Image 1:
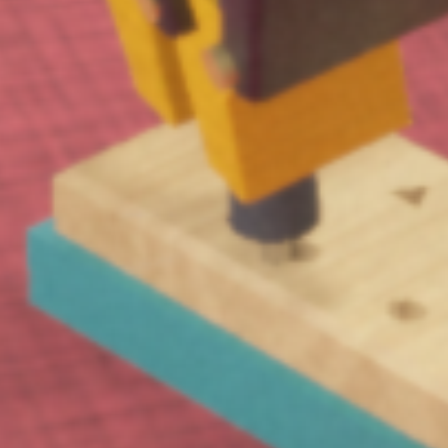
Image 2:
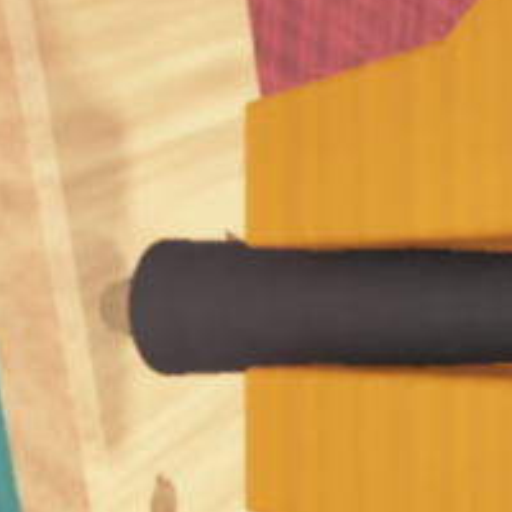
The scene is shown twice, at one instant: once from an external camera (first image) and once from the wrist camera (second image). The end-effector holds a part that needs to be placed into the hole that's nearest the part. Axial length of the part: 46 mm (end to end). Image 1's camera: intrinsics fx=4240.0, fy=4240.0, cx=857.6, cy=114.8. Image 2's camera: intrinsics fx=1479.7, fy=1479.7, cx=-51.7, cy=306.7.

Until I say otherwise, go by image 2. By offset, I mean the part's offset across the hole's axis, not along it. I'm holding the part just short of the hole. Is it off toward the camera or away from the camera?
It's off toward the camera.

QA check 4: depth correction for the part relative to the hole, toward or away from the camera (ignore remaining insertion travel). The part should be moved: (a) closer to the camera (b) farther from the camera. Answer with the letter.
b

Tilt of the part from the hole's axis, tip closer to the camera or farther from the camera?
Farther

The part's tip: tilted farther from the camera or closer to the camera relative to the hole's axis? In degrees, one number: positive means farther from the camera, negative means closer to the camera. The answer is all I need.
3.0
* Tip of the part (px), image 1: (277, 255)
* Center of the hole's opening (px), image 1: (300, 251)
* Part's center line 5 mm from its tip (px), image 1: (274, 216)
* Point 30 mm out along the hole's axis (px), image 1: (301, 4)
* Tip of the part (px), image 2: (114, 306)
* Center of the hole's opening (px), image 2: (132, 307)
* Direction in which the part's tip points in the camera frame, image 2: [-0.73, 0.00, 0.68]
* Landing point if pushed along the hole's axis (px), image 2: (111, 306)
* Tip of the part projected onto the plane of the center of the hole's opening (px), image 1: (277, 257)

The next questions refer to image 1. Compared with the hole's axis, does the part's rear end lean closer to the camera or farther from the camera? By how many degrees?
1.4 degrees closer
